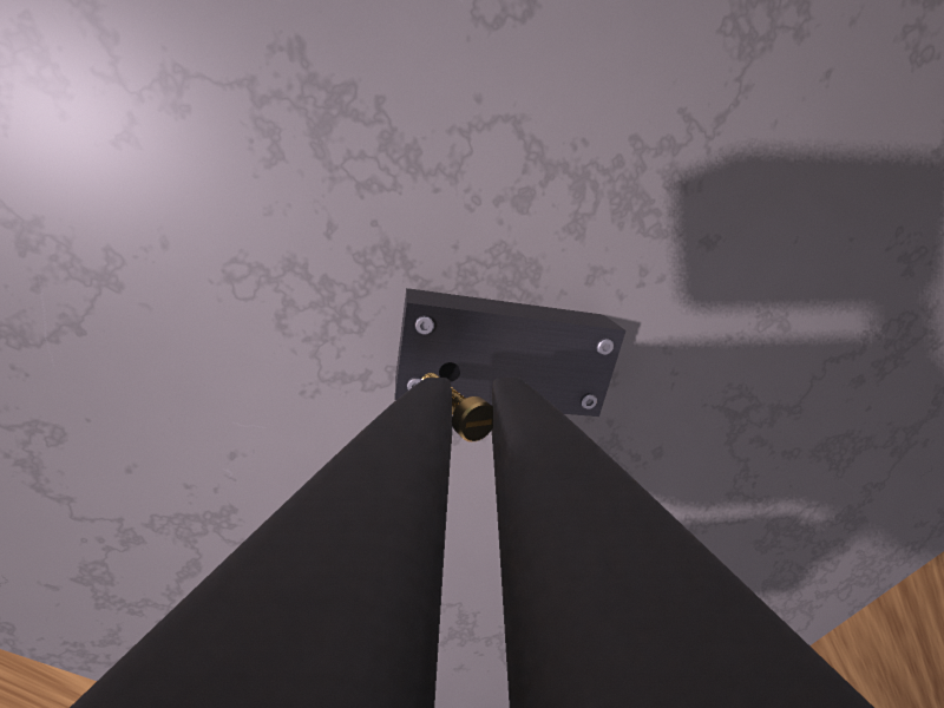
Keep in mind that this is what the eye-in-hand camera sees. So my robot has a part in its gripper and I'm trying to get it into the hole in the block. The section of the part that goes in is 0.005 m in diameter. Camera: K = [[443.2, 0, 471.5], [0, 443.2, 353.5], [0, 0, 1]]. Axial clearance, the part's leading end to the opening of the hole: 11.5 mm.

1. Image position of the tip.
x=429, y=381
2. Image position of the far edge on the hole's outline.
x=451, y=381
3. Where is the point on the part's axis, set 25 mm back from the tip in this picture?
x=478, y=422
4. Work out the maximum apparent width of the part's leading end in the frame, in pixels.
19 px
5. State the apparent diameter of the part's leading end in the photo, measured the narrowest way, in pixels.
15 px
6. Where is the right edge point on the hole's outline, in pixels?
x=460, y=370
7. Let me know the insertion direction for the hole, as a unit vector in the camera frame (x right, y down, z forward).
[-0.15, -0.38, 0.91]
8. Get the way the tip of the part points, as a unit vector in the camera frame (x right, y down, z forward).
[-0.50, -0.31, 0.81]
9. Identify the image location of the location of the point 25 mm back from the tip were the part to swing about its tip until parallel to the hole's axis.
x=435, y=432
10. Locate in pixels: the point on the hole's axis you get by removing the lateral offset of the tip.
x=453, y=390
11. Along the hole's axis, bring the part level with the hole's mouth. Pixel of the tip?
x=426, y=363
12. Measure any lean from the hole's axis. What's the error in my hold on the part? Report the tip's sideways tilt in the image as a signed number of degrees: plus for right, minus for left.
-22°
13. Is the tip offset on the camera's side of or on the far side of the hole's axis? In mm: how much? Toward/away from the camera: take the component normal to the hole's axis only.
camera's side, 3.9 mm
